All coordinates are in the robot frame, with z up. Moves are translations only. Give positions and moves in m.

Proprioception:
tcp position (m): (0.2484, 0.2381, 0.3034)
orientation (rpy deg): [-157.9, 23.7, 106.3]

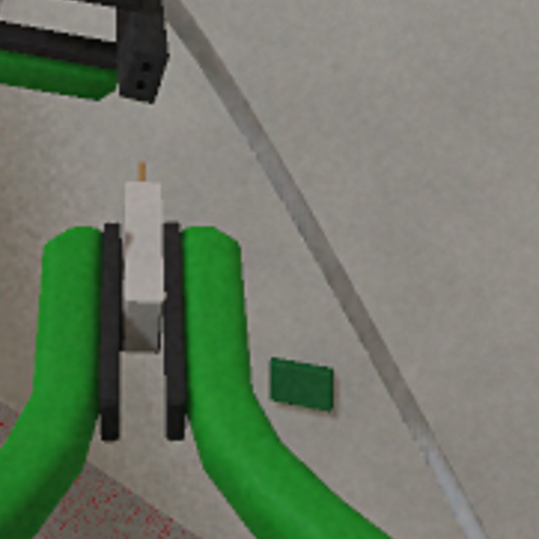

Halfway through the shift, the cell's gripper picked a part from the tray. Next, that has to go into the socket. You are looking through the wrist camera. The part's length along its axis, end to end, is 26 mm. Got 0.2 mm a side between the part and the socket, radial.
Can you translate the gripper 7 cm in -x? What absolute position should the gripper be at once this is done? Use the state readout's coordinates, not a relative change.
(0.1784, 0.2381, 0.3034)
